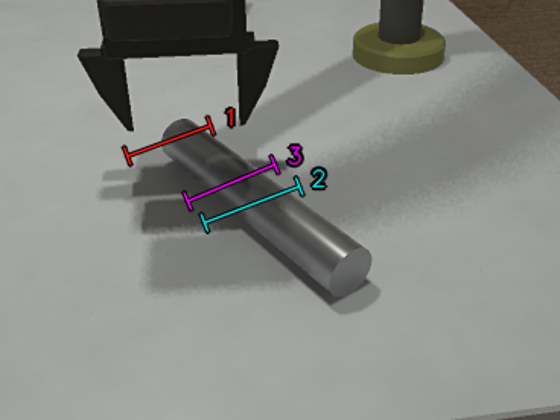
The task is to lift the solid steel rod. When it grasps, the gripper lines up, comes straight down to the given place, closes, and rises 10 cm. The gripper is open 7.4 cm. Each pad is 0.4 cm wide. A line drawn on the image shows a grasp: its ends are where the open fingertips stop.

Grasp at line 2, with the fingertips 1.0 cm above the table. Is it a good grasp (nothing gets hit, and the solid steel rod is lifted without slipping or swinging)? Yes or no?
Yes
